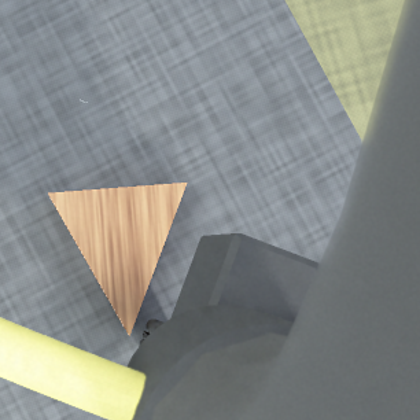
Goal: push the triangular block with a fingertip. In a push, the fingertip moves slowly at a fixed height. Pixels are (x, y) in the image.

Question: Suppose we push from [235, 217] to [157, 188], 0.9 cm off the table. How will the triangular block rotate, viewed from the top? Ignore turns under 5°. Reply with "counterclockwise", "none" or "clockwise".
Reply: counterclockwise
